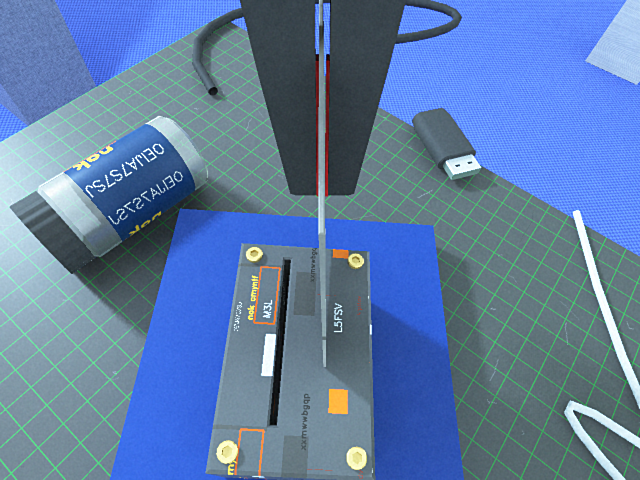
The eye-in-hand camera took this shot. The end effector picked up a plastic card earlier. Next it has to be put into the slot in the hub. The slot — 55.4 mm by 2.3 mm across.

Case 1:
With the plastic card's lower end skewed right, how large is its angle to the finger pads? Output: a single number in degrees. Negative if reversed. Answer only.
1
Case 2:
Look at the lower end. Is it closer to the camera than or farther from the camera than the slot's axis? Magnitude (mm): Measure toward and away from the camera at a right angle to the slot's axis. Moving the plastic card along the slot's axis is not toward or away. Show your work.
Lower end at x=324, y=286, slot at x=281, y=333
Gap along the axis ≈ 1.4 mm
Pushed straight in, it lands at x=324, y=288
Its miss has a component of 47.3 px farther from the camera
Scale that way ≈ 2.8 px/mm
Offset = 47.3 / 2.8 = 16.9 mm
So: 16.9 mm farther
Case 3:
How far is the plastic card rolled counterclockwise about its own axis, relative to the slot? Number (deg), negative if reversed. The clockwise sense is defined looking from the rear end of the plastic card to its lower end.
2
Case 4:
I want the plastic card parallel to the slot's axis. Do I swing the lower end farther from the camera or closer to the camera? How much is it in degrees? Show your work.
Lower end at x=324, y=286
50 mm back along its center line: x=323, y=208
If it were straight, that would be at x=338, y=201
The difference has a component of 8.3 px closer to the camera
At about 3.36 px/mm, that's 8.3 / 3.36 = 2.5 mm
Its rear end leans asin(2.5 / 50) = 3° that way, so its lower end points farther from the camera
So: 3° closer
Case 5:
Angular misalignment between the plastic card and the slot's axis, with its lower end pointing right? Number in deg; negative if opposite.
4
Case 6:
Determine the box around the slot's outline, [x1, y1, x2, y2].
[269, 258, 291, 424]
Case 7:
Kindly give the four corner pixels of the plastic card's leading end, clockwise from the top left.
x=322, y=223, x=325, y=223, x=326, y=362, x=323, y=362
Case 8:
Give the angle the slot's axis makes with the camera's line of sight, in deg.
18
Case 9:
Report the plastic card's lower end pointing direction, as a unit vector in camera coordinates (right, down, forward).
[0.01, 0.47, 0.88]
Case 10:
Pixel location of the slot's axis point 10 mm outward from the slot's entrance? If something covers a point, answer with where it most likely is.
x=280, y=322
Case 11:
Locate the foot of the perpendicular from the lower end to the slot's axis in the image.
x=281, y=331
